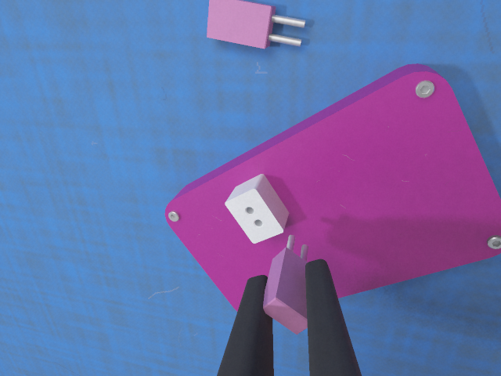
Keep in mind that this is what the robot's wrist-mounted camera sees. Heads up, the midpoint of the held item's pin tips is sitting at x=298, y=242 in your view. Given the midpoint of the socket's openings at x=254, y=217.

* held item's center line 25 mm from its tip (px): x=288, y=306
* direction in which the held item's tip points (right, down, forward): [0.22, -0.49, 0.85]

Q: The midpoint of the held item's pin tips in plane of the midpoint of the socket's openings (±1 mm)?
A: no
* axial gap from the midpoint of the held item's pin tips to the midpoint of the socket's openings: 3.3 mm
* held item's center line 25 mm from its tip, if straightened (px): x=283, y=304
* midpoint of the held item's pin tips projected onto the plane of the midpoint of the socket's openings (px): x=300, y=235
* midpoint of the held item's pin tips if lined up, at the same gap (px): x=251, y=223

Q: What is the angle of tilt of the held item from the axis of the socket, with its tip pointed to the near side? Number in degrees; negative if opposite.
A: +1

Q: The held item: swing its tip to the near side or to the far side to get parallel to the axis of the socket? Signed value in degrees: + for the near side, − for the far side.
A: -1

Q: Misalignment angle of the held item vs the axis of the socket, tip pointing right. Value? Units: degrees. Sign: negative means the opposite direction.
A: -3

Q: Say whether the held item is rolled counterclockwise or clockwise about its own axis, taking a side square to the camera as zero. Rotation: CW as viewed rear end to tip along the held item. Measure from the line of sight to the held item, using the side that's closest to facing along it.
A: clockwise

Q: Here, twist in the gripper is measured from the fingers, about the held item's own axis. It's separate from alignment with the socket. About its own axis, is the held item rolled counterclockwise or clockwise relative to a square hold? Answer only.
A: counterclockwise

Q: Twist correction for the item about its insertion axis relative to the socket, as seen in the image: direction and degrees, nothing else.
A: clockwise 20°

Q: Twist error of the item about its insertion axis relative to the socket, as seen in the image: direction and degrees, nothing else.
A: counterclockwise 20°
